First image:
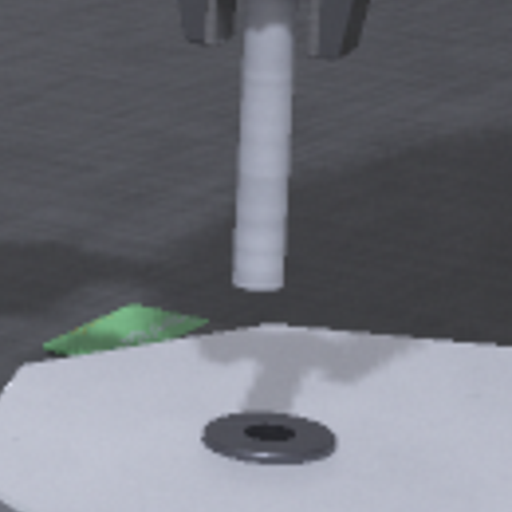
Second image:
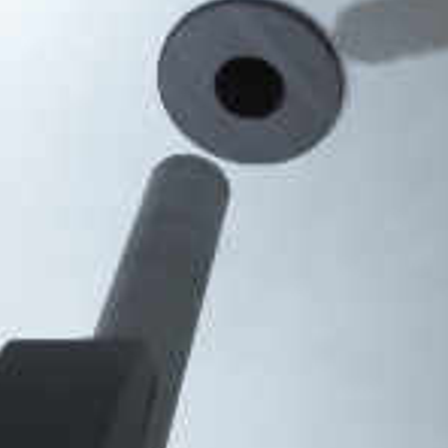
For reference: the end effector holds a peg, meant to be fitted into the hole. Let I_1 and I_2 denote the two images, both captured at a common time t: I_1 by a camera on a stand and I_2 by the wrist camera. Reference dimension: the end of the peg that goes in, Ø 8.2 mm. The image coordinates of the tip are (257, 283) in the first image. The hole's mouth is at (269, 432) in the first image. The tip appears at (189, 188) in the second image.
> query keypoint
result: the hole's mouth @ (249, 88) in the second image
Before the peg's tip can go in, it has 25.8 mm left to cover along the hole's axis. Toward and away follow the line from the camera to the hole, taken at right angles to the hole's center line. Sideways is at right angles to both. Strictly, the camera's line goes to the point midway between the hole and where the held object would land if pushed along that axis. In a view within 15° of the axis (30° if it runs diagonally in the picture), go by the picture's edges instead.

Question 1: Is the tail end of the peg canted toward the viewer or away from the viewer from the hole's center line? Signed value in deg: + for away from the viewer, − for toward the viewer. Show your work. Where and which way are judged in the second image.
If it were straight, the peg would be seen about 34° from end-on
It's seen about 34° from end-on
Its tail end leans 34 - 34 = 0°
Answer: 0
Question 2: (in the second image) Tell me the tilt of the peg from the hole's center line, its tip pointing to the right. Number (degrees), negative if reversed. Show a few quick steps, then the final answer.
Tip at (189, 188)
20 mm back along its center line: (152, 310)
If it were straight, that would be at (152, 310)
The difference has a component of 0.0 px to the right
At about 11.66 px/mm, that's 0.0 / 11.66 = 0.0 mm
Its tail end leans asin(0.0 / 20) = 0° that way
Answer: 0
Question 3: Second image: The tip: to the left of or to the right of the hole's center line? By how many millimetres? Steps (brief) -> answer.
Tip at (189, 188), hole at (249, 88)
Gap along the axis ≈ 25.8 mm
Pushed straight in, it lands at (225, 70)
Its miss has a component of 27.6 px to the left
Scale that way ≈ 8.64 px/mm
Offset = 27.6 / 8.64 = 3.2 mm
Answer: Left, 3.2 mm
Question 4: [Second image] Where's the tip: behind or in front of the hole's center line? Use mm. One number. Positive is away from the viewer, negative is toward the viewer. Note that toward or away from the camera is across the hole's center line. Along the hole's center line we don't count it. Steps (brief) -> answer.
The second image: tip at (189, 188), hole at (249, 88)
The first image: tip at (257, 283), hole at (269, 432)
Let g be the gap along the axis, d the offset away from the second image's camera, and s the offset to the right in the second image
s ≈ -3.2 mm
In the second image it looks 11.3 mm out along the axis: 0.49 g + 0.87 d + 0.02 s = 11.3
In the first image it looks 23.9 mm out along the axis: 0.95 g - 0.21 d + 0.24 s = 23.9
Solving: g = 25.7 mm, d = -1.4 mm
Answer: -1.4
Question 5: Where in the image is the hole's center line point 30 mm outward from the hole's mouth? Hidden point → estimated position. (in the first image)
(278, 256)
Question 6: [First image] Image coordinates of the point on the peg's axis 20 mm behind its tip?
(263, 163)
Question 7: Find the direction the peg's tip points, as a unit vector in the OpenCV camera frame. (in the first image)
[-0.03, 0.98, 0.18]
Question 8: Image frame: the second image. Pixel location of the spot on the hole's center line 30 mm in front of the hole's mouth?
(211, 230)
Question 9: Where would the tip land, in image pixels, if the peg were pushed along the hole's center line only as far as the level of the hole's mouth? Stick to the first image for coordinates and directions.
(250, 434)
